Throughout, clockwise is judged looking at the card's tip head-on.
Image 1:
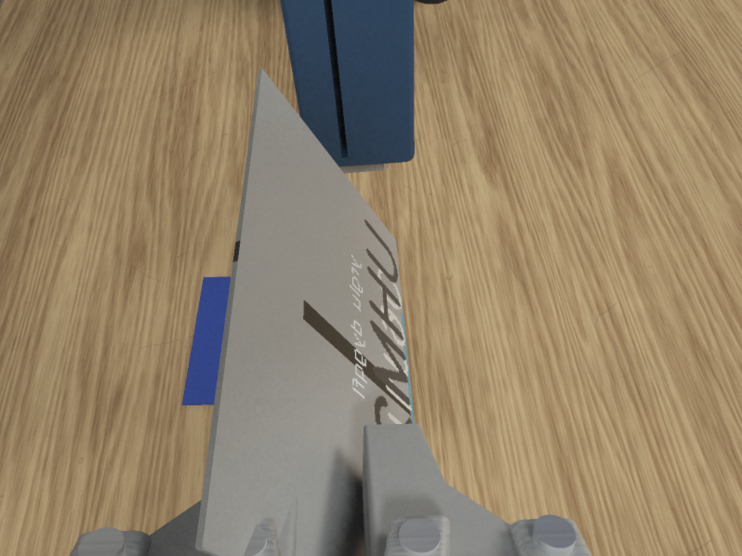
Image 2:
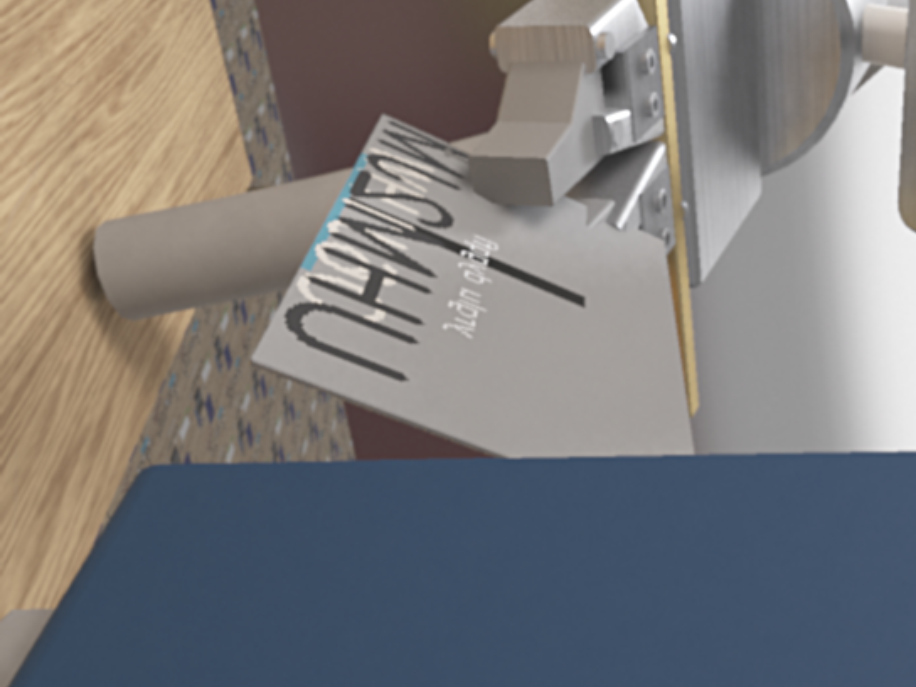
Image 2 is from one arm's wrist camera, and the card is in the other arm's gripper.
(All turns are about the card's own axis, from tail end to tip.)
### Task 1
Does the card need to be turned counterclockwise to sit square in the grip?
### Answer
yes

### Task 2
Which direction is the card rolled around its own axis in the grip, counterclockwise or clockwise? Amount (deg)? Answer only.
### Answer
clockwise, 32°
